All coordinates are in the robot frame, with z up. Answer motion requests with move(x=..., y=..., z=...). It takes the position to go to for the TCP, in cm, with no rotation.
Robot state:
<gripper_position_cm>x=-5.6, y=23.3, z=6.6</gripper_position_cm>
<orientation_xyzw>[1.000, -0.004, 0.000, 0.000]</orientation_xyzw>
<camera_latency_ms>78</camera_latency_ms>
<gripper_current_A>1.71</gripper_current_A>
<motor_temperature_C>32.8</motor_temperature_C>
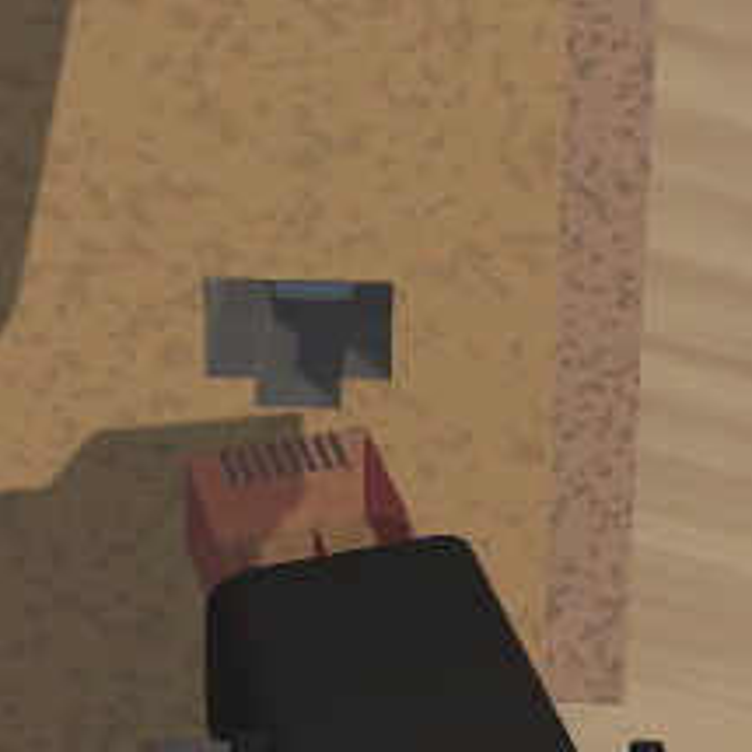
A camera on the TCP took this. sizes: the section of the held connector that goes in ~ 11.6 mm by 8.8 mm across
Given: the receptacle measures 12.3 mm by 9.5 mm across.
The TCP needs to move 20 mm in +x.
move(x=-3.6, y=23.3, z=6.6)

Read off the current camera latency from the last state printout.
78 ms

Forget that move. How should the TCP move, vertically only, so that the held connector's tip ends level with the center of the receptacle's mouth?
move(x=-5.6, y=23.3, z=5.8)
